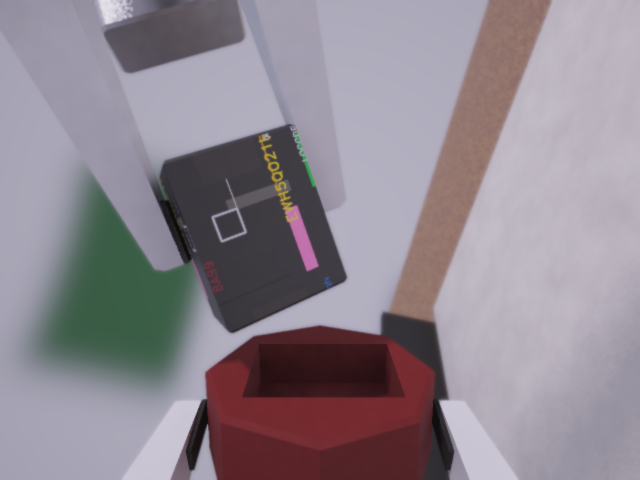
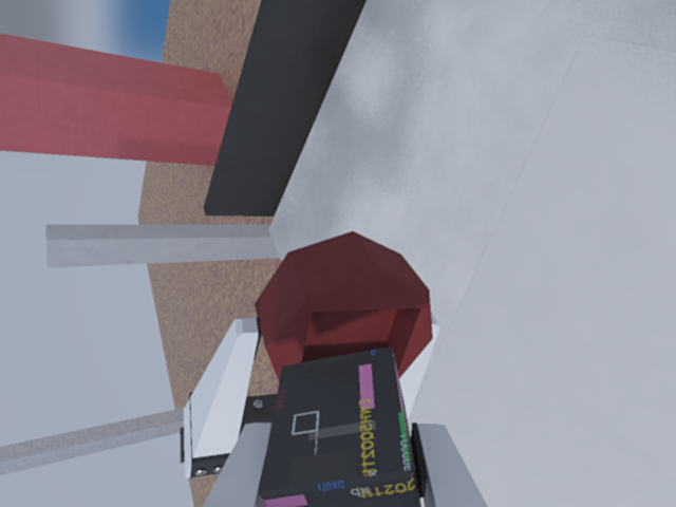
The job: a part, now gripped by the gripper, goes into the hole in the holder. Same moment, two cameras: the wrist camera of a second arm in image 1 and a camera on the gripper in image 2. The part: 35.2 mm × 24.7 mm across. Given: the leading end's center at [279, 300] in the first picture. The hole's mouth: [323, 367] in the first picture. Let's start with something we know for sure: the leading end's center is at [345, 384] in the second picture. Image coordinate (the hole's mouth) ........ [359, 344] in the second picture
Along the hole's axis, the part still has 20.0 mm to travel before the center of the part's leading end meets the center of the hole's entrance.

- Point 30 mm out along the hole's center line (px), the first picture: [323, 269]
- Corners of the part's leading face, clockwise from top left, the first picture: [218, 318], [314, 275], [344, 282], [232, 333]
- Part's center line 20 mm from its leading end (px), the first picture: [255, 236]
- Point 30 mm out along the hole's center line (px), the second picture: [391, 407]
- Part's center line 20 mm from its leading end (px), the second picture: [345, 433]
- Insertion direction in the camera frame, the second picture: [-0.30, -0.52, 0.80]
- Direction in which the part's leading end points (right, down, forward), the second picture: [0.01, -0.44, 0.90]
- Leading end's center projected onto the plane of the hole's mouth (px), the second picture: [327, 342]
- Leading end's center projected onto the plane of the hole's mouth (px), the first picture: [280, 364]

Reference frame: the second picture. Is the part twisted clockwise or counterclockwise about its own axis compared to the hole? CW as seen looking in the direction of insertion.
Counterclockwise

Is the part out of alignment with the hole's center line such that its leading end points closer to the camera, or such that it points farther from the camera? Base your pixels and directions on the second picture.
Farther

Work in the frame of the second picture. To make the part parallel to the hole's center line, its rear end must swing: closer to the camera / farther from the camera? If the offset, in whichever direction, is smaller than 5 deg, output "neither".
Farther

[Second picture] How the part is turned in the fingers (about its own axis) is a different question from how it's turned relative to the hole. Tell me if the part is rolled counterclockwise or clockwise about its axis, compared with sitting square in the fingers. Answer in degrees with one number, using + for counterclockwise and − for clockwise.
13

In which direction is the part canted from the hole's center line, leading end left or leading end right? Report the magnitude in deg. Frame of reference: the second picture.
15 deg right

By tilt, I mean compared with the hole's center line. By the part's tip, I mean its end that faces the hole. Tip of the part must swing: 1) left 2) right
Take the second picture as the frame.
1

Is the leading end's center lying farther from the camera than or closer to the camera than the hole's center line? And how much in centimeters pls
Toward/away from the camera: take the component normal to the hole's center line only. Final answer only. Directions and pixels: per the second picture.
0.79 cm closer

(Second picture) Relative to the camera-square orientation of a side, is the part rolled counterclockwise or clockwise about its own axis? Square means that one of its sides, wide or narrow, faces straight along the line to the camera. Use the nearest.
Counterclockwise
